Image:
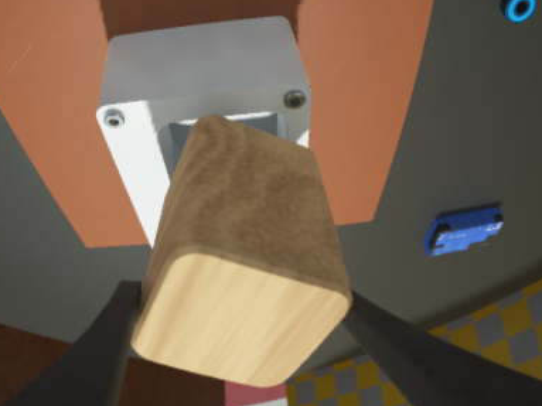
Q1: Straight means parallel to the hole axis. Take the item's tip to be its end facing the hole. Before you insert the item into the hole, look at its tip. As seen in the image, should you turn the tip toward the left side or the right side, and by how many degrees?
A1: The left side, 3 degrees

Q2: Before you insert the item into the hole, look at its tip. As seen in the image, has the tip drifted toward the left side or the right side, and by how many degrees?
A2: The right side, 3 degrees

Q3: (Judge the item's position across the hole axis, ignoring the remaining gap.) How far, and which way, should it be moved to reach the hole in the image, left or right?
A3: 3.3 mm left

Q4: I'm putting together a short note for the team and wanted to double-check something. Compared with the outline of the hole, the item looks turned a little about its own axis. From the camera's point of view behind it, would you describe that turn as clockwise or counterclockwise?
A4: Clockwise

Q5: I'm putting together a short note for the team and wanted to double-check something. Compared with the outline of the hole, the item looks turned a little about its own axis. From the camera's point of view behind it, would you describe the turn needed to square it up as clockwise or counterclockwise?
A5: Counterclockwise

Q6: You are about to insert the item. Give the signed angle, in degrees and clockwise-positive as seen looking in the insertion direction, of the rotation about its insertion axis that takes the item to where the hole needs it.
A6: -26°

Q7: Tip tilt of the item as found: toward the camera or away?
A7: As found, the tip is tilted 21° away from the camera.

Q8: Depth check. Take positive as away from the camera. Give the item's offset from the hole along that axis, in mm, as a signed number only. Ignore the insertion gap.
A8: -1.3

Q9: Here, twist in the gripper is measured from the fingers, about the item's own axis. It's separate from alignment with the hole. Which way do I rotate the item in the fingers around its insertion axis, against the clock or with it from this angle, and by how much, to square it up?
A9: Against the clock, 18°

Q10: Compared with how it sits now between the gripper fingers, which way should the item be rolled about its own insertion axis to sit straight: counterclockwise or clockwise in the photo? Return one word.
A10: counterclockwise

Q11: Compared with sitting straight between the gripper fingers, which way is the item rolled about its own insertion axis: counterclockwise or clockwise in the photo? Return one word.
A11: clockwise
